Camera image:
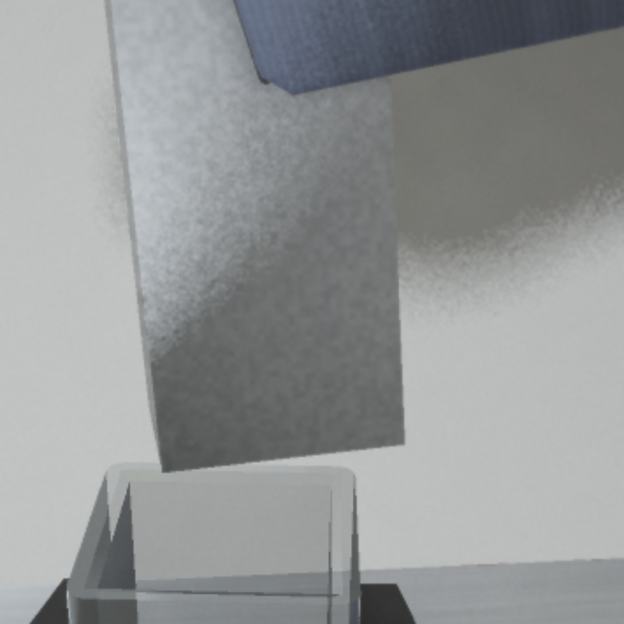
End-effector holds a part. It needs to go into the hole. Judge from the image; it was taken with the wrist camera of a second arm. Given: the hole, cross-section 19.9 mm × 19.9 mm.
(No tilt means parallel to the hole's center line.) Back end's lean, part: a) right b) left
b
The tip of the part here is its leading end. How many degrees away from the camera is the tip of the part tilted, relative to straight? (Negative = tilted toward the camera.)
-9°
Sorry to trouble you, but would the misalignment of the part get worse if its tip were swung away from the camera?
No
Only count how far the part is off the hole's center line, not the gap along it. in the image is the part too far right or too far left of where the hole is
too far right
